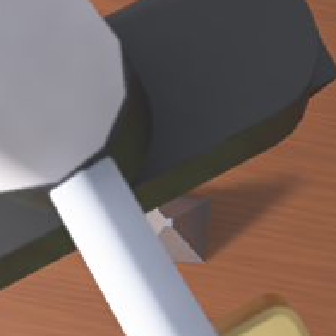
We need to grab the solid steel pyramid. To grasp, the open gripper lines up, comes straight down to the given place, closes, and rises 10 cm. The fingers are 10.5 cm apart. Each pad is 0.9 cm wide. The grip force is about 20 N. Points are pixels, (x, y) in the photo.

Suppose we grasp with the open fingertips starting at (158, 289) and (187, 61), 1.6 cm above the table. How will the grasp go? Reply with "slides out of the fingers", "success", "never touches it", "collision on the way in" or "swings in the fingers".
success
